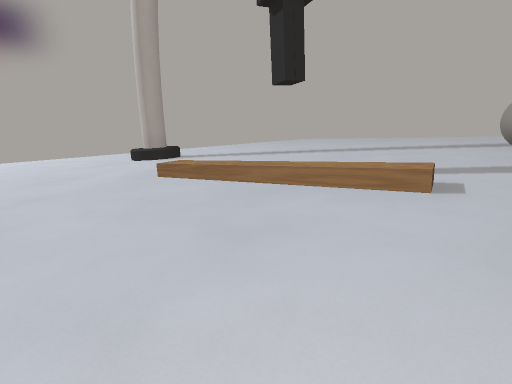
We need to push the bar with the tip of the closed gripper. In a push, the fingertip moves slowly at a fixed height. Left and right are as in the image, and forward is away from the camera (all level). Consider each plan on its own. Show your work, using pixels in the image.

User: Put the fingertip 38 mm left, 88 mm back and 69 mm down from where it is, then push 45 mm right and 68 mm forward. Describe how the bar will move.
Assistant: Center of mass: (265, 171)
Path: (246, 183) to (302, 166)
Looking along the push, its line passes 25 mm right of the center of mass.
Pushing on the right turns it counterclockwise.
Answer: It slides, and turns counterclockwise by about 25° (seen from above).

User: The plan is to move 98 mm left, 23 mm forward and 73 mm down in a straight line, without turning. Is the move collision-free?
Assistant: Path of the gripper's tip: (288, 83) to (189, 170)
Height above the table: 79 mm to 6 mm
After 112 mm, a finger hits the bar at (186, 162).
Answer: No

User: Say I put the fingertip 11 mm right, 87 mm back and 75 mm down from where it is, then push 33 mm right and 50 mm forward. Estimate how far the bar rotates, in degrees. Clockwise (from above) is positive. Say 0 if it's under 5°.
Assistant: Center of mass: (265, 171)
Path: (325, 187) to (352, 172)
Looking along the push, its line passes 65 mm right of the center of mass.
Pushing on the right turns it counterclockwise.
Answer: -23

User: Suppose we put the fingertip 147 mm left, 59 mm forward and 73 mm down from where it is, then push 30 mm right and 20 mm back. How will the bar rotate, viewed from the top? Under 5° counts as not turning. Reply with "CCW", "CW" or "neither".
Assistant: Center of mass: (265, 171)
Path: (152, 168) to (174, 169)
The line of the push goes through the center of mass.
That leaves almost no lever to turn it.
Answer: neither

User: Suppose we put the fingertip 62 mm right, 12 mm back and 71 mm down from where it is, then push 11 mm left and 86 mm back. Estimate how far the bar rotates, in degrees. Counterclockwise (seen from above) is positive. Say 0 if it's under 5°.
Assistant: Center of mass: (265, 171)
Path: (364, 163) to (399, 180)
Looking along the push, its line passes 84 mm left of the center of mass.
Pushing on the left turns it clockwise.
Answer: -18
